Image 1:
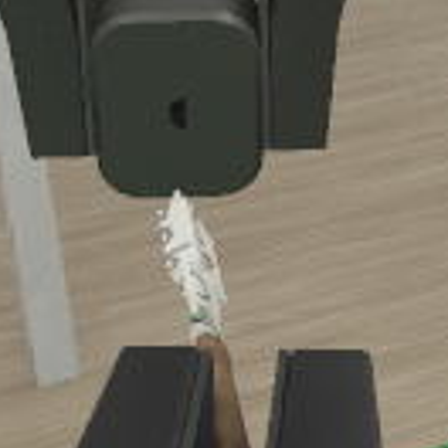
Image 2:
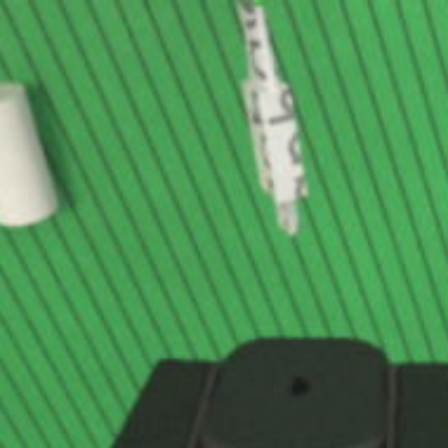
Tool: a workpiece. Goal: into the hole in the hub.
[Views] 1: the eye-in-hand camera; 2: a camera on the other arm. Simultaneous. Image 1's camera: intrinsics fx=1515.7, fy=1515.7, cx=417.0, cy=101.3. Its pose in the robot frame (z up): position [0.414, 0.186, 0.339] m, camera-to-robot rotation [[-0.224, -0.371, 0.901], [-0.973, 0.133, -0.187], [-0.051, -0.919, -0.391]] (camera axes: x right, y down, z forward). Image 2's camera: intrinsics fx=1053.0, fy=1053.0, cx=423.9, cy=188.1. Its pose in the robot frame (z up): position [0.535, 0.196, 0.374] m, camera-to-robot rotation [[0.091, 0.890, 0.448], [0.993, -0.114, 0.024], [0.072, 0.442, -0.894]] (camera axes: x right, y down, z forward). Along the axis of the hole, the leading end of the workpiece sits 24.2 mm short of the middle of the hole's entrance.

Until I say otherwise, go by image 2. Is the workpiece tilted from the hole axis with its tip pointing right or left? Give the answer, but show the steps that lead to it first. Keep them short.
Tip at (290, 228)
30 mm back along its center line: (252, 12)
If it were straight, that would be at (283, 10)
The difference has a component of 31.1 px left
At about 8.03 px/mm, that's 31.1 / 8.03 = 3.9 mm
Its tail end leans asin(3.9 / 30) = 7° that way, so its tip points right
Answer: right
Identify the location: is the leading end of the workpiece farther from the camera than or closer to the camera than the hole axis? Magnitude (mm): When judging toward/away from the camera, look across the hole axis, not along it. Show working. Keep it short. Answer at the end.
Image 2: tip at (290, 228), hole at (300, 385)
Image 1: tip at (180, 204), hole at (178, 115)
Let g be the gap along the axis, d the offset away from image 2's camera, and s the offset to the right in image 2
s ≈ -0.8 mm
In image 2 it looks 21.2 mm out along the axis: 0.84 g + 0.54 d = 21.2
In image 1 it looks 12.1 mm out along the axis: 0.46 g + 0.87 d + 0.19 s = 12.1
Solving: g = 24.5 mm, d = 1.1 mm
Answer: farther, 1.1 mm
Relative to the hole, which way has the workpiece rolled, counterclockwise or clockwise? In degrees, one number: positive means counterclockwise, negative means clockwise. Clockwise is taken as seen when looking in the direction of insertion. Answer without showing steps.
24
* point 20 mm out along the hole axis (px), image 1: (174, 181)
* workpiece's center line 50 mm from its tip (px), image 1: (230, 437)
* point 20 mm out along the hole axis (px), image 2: (296, 260)
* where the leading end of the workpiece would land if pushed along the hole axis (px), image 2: (295, 380)
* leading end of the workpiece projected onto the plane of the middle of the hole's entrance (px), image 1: (184, 122)
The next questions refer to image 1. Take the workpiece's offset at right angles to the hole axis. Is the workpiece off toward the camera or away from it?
away
